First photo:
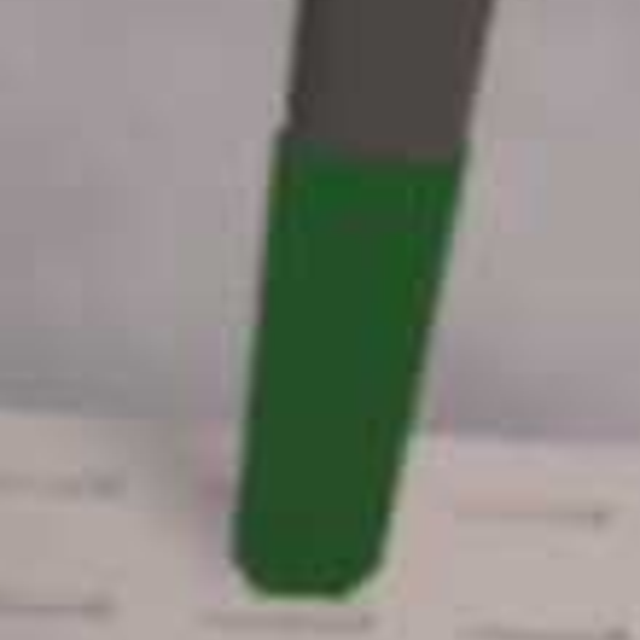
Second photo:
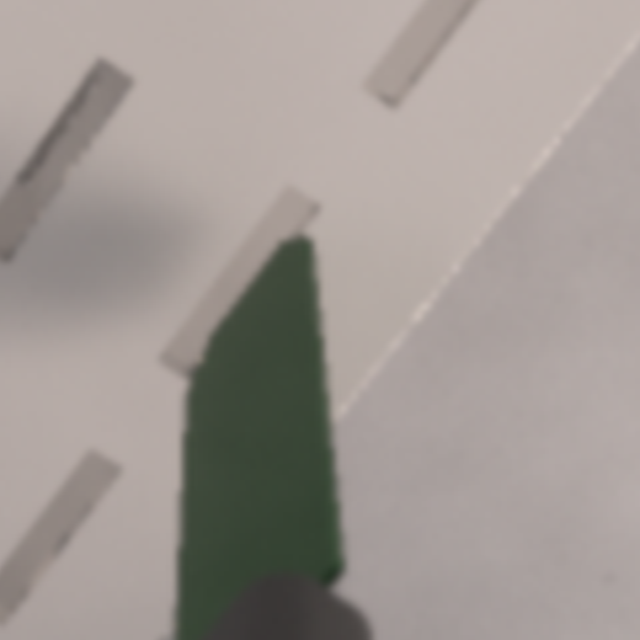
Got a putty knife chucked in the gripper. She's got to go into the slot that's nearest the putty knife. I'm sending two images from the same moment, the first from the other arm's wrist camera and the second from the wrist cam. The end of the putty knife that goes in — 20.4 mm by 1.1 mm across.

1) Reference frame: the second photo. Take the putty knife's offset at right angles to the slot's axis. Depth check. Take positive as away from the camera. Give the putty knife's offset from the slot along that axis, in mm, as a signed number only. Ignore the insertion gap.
-1.1
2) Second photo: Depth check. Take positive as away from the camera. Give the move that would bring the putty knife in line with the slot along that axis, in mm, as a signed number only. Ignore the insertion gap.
+1.1
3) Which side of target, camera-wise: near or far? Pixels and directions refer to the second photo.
Near.
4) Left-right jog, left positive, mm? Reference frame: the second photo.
1.0 mm
